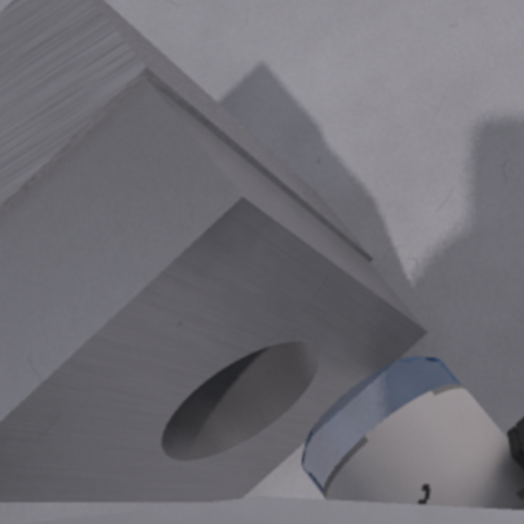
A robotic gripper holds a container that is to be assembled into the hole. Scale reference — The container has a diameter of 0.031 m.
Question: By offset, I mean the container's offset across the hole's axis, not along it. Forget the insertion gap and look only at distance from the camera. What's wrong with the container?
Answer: Too close to the camera.

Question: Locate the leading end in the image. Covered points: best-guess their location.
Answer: (368, 408)

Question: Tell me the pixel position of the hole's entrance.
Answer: (244, 402)

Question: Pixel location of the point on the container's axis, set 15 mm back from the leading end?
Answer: (419, 471)

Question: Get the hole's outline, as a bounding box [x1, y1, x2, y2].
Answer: [161, 342, 318, 460]

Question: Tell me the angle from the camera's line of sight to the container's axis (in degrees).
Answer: 72

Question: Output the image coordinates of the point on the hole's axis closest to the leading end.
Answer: (318, 500)
